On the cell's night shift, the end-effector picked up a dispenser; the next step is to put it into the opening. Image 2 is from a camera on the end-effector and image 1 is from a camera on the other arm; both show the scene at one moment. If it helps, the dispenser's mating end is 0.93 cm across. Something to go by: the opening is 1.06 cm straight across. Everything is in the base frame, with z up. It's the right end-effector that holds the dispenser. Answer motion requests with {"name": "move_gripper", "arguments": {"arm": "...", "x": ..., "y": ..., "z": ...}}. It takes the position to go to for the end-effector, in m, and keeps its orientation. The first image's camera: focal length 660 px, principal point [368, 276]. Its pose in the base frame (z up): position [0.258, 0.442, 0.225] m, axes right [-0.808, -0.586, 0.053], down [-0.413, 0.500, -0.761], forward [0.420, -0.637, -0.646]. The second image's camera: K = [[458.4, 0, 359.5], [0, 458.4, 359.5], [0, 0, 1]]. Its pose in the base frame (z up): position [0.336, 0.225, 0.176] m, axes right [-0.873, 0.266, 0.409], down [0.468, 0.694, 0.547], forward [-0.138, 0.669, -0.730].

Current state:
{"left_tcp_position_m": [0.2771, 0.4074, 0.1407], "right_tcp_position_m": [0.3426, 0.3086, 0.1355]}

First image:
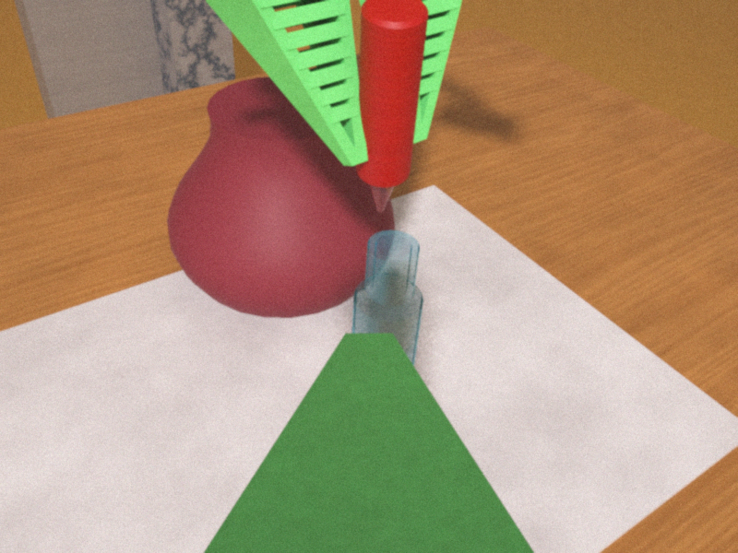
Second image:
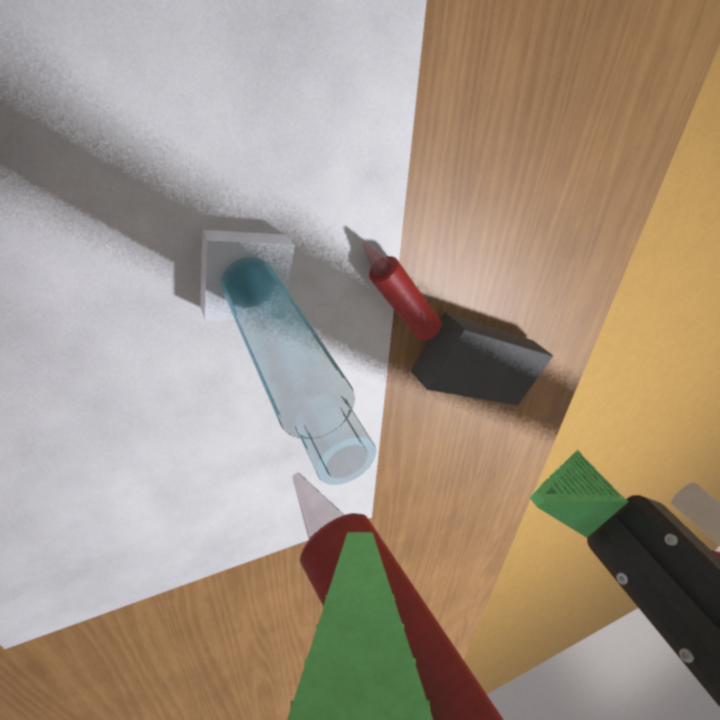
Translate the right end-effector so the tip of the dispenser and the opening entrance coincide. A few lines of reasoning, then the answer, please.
Now at [0.3426, 0.3086, 0.1355]
Move by [-0.0110, 0.0085, -0.0030]
x: 0.3426 - 0.0110 = 0.3316
y: 0.3086 + 0.0085 = 0.3171
z: 0.1355 - 0.0030 = 0.1325
Answer: {"name": "move_gripper", "arguments": {"arm": "right", "x": 0.3316, "y": 0.3171, "z": 0.1325}}
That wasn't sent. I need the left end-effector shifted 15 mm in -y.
{"name": "move_gripper", "arguments": {"arm": "left", "x": 0.2771, "y": 0.3924, "z": 0.1407}}
